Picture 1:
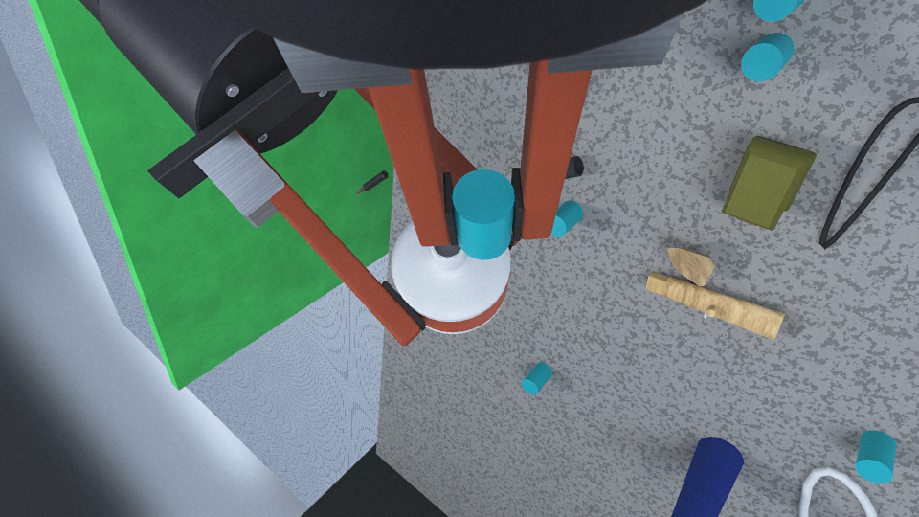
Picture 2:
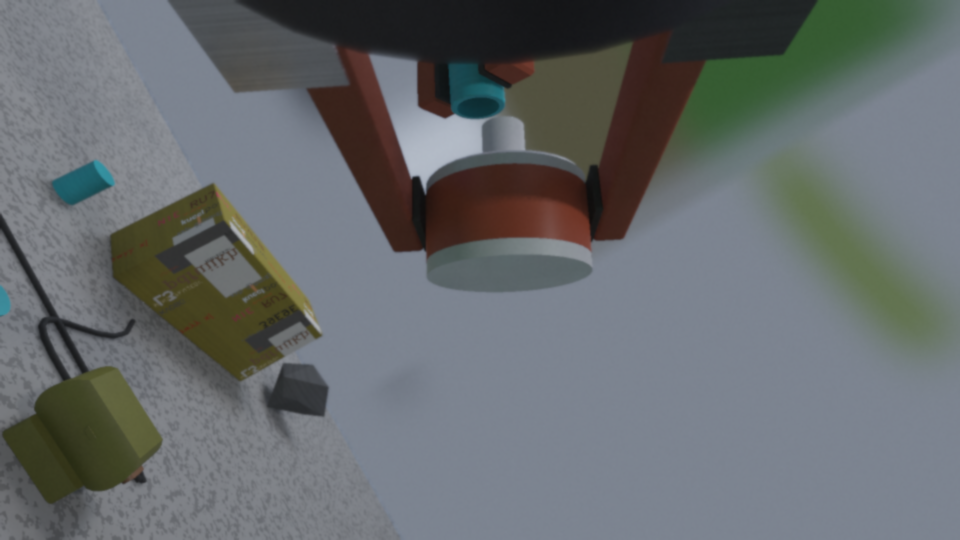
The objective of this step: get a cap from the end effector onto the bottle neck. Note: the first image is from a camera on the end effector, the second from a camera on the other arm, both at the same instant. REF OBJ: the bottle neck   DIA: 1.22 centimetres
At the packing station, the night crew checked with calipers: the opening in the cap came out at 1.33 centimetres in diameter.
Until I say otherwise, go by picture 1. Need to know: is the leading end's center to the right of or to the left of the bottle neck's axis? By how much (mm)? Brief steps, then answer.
Leading end at x=484, y=235, bottle neck at x=447, y=243
Gap along the axis ≈ 12.2 mm
Pushed straight on, it lands at x=483, y=249
Its miss has a component of 35.5 px right
Scale that way ≈ 2.97 px/mm
Offset = 35.5 / 2.97 = 12.0 mm
So: right, 12.0 mm

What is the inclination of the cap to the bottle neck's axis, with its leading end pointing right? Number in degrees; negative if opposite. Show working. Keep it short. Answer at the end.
Leading end at x=484, y=235
20 mm back along its center line: x=483, y=205
If it were straight, that would be at x=484, y=209
The difference has a component of 0.9 px left
At about 3.58 px/mm, that's 0.9 / 3.58 = 0.3 mm
Its back end leans asin(0.3 / 20) = 1° that way, so its leading end points right
So: +1

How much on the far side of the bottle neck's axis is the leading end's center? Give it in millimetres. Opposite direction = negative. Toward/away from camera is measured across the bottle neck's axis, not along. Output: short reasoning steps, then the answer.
Picture 1: leading end at x=484, y=235, bottle neck at x=447, y=243
Picture 2: leading end at x=478, y=107, bottle neck at x=502, y=126
Let g be the gap along the axis, d the offset away from picture 1's camera, and s the offset to the right in picture 1
s ≈ 12.0 mm
In picture 1 it looks 0.6 mm out along the axis: 0.36 g + 0.93 d - 0.09 s = 0.6
In picture 2 it looks 6.1 mm out along the axis: 0.88 g + 0.36 d - 0.3 s = 6.1
Solving: g = 12.2 mm, d = -2.9 mm
So: -2.9

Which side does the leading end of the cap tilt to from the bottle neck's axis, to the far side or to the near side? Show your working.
If it were straight, the cap would be seen about 22° from end-on
It's seen about 25° from end-on
Its back end leans 25 - 22 = 3° to the far side, so its leading end points to the near side
So: near side
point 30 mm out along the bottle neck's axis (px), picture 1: x=442, y=205
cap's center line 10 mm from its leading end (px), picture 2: x=476, y=78
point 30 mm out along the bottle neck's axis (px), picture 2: x=498, y=35
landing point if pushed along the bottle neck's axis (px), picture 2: x=479, y=143

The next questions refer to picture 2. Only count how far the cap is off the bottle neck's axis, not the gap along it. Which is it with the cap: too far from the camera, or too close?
Too far from the camera, 10.2 mm.

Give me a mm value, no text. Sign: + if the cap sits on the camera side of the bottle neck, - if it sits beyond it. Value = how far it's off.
-10.2
